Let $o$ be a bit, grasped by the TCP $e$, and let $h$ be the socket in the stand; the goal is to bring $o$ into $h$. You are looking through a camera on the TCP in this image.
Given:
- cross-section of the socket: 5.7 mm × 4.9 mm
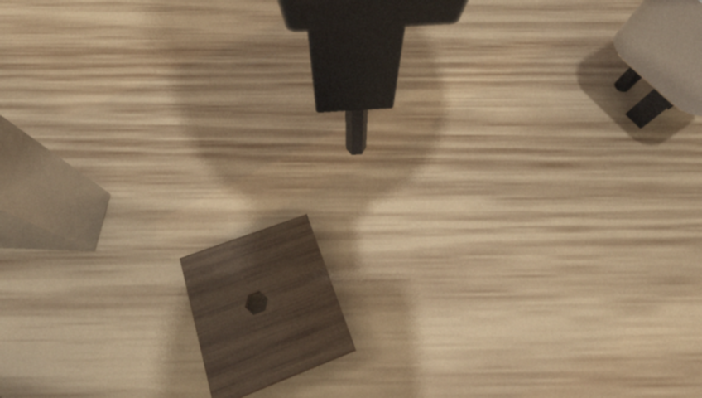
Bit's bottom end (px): [356, 148]
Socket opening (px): [256, 302]
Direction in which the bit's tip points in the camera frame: [0.00, 0.54, 0.84]
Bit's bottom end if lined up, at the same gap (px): [250, 298]
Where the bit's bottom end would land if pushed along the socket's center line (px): [355, 160]

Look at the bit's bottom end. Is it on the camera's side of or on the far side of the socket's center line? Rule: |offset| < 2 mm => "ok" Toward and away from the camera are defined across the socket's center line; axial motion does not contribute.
Far side

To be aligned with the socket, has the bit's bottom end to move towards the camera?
Yes

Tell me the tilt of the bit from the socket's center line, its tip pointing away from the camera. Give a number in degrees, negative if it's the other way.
-10.7

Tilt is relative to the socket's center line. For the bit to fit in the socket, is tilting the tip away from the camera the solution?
Yes

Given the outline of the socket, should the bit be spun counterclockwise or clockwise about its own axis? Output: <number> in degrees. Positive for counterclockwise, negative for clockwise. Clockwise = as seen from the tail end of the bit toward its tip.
16.3

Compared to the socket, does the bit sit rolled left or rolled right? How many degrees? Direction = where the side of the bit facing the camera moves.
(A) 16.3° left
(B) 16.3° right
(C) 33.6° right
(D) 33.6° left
A
